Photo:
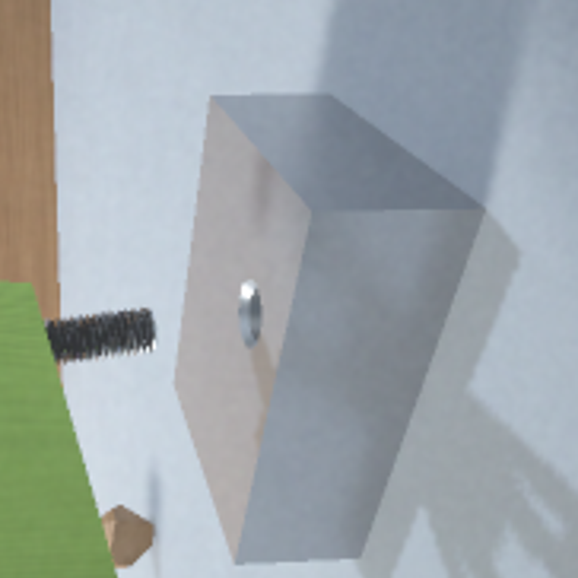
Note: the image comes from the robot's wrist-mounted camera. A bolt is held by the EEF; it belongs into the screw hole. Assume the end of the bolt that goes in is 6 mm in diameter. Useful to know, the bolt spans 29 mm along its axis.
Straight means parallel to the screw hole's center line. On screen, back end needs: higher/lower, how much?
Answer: Higher, 5°

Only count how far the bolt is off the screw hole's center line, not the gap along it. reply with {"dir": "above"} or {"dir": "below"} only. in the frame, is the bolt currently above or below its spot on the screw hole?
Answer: {"dir": "below"}

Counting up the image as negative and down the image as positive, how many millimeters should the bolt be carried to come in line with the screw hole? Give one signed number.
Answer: -1.6 mm
